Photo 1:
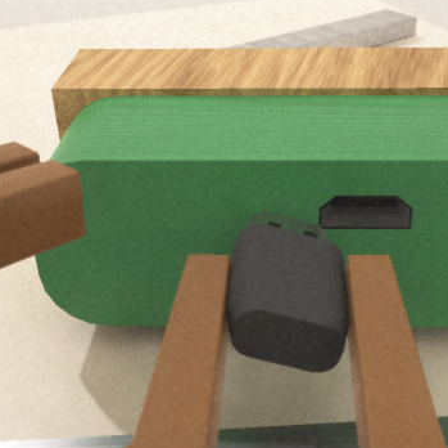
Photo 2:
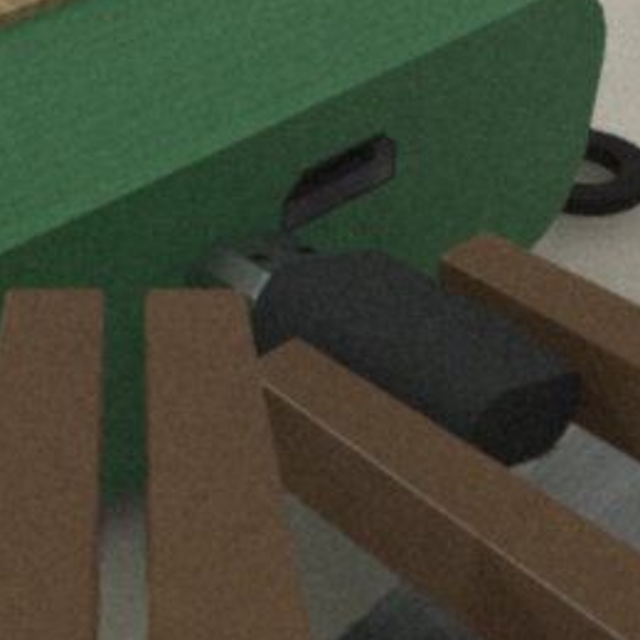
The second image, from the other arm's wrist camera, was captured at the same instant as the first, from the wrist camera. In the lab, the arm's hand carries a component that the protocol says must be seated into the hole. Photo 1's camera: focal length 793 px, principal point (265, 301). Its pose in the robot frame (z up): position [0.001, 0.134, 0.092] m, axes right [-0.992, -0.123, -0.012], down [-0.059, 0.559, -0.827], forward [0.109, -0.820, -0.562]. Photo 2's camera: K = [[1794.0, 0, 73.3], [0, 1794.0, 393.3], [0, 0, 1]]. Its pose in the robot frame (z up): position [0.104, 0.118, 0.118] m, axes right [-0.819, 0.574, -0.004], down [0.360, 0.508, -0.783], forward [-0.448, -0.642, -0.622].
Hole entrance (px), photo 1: (365, 212)
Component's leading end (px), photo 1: (288, 228)
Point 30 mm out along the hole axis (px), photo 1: (382, 315)
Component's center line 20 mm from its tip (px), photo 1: (288, 293)
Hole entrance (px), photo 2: (341, 178)
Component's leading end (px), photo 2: (242, 256)
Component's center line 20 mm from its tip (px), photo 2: (408, 356)
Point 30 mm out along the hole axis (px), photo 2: (604, 321)
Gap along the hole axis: 0 mm
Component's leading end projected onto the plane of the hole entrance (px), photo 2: (241, 255)
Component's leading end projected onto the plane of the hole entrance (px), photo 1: (288, 228)
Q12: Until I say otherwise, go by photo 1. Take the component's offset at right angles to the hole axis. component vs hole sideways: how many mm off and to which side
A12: 13 mm, left
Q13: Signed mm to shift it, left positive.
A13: -13 mm
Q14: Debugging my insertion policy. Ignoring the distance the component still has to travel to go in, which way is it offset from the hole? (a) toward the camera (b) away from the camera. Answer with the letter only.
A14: b
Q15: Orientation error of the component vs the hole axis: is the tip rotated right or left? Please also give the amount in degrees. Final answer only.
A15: 0°
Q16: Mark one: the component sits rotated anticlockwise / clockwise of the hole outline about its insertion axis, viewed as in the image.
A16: clockwise
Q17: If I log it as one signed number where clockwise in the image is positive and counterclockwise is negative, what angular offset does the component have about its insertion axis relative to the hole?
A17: 17°
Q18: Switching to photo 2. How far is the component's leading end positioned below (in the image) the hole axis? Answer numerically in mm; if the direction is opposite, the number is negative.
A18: 11
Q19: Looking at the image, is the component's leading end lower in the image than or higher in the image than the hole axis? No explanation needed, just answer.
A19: Lower
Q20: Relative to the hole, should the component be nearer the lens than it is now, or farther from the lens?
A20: Farther
